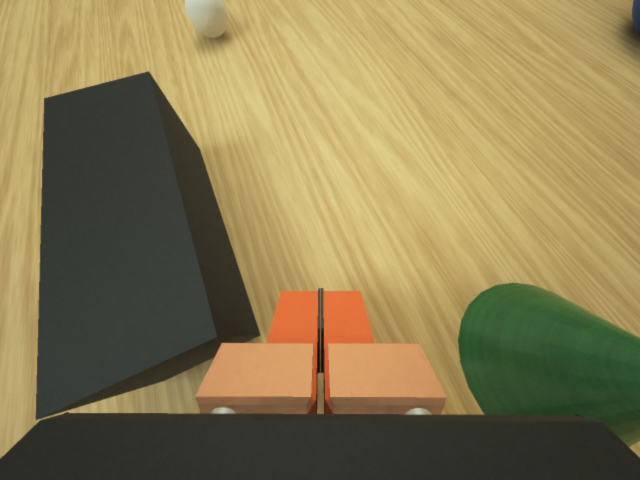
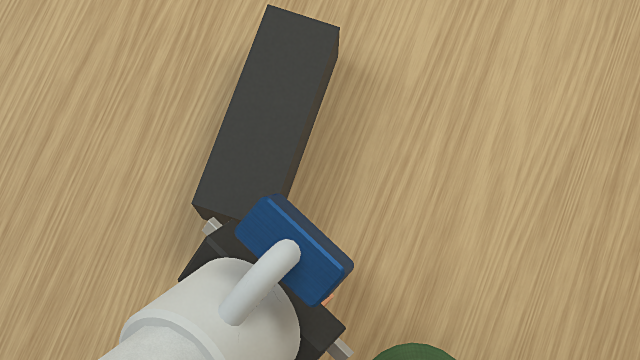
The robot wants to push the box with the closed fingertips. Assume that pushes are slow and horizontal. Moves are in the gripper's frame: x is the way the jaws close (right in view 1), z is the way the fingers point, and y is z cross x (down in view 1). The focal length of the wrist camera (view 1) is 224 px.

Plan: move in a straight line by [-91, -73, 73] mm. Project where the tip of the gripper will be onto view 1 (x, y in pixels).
[164, 121]

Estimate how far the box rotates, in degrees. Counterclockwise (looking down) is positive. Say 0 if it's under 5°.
10

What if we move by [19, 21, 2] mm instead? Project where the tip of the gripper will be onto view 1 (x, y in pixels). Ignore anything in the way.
[363, 343]

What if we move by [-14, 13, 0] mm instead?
[287, 332]

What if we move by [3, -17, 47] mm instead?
[326, 229]

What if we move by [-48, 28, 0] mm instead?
[213, 358]

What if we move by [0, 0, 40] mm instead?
[320, 261]

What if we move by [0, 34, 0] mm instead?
[320, 368]
